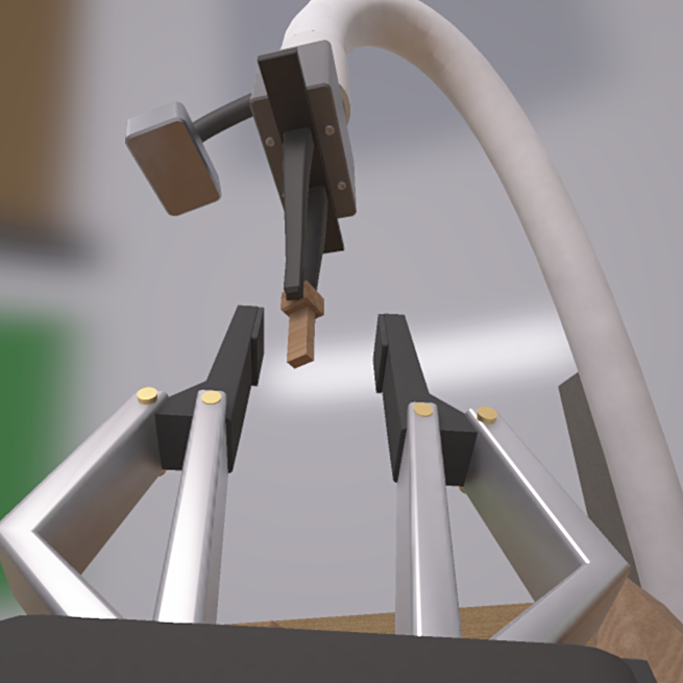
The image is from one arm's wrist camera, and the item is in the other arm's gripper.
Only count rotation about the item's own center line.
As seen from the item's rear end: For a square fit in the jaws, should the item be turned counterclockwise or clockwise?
Counterclockwise
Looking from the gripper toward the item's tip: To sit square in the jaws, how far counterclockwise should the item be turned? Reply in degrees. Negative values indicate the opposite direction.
+22
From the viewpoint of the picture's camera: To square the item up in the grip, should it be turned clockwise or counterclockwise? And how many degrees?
Clockwise, 22°
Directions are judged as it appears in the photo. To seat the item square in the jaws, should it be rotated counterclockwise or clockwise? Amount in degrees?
Clockwise, 22°
